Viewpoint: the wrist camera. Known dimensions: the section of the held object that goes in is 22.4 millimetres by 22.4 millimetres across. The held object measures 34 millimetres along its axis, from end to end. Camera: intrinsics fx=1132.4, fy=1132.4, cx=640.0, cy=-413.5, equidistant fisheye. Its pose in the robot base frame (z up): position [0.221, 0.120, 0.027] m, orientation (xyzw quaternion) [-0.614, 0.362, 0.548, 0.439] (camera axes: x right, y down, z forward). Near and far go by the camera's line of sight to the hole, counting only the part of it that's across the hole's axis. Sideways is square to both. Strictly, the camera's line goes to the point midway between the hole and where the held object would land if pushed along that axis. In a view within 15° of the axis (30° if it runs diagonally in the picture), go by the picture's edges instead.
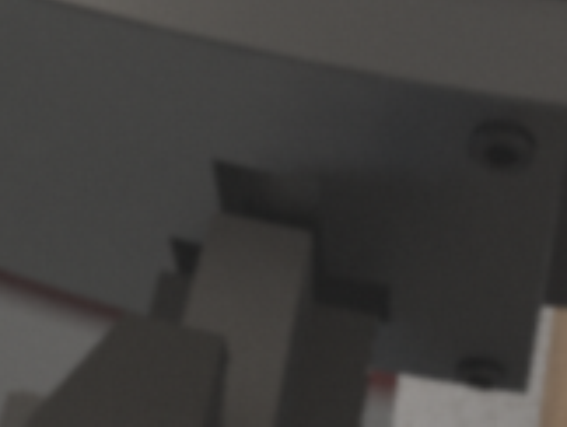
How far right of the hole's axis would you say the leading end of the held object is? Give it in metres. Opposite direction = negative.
+0.0004

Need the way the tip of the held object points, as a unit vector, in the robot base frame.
[0.11, 0.99, 0.06]

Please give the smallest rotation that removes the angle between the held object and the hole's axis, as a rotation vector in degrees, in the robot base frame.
[-4, 0, 6]

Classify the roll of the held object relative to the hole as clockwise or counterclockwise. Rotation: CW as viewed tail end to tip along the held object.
Clockwise

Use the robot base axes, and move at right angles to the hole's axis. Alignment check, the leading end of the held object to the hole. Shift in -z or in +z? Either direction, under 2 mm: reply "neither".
neither

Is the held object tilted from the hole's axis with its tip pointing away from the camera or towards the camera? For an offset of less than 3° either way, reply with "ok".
Towards

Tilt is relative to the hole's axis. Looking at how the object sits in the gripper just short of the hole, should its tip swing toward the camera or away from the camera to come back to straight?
Its tip should swing 5° away from the camera.

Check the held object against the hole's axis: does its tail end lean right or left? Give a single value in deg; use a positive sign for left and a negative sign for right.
-5

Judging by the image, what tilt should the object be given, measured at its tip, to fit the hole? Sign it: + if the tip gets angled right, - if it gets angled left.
5°
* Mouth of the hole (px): x=273, y=241
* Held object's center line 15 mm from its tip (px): x=236, y=408
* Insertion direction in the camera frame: [0.04, -0.35, 0.94]
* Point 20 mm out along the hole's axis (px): x=218, y=404
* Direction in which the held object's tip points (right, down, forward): [-0.01, -0.46, 0.89]
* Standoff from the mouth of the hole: 0.0044 m
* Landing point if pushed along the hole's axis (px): x=277, y=241
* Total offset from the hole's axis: 0.0004 m
